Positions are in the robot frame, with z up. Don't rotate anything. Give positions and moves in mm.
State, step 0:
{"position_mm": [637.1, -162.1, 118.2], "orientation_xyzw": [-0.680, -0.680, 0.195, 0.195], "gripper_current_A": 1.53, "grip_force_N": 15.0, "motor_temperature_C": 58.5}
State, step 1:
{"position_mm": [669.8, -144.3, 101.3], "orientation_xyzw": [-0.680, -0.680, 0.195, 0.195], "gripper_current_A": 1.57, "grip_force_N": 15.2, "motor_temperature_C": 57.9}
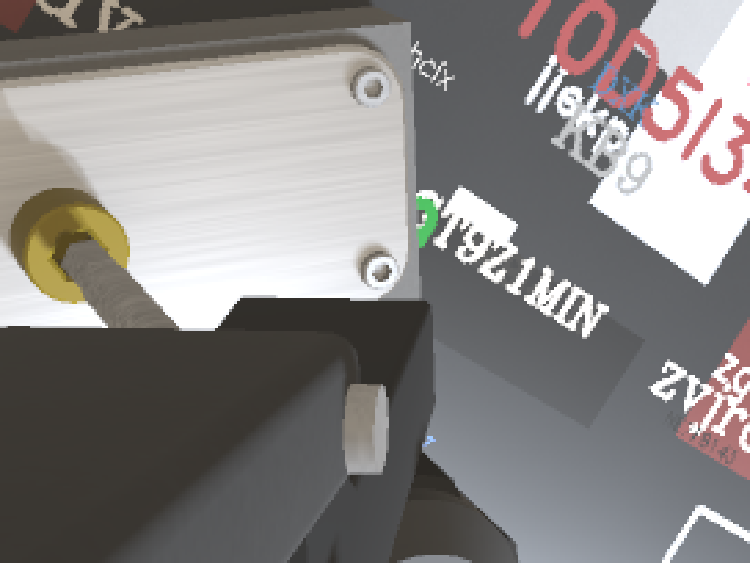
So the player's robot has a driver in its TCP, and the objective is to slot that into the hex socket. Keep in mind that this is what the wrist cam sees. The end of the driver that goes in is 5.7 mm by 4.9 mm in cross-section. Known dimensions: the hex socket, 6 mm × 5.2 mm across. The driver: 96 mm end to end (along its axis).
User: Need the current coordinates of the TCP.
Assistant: [669.8, -144.3, 101.3]
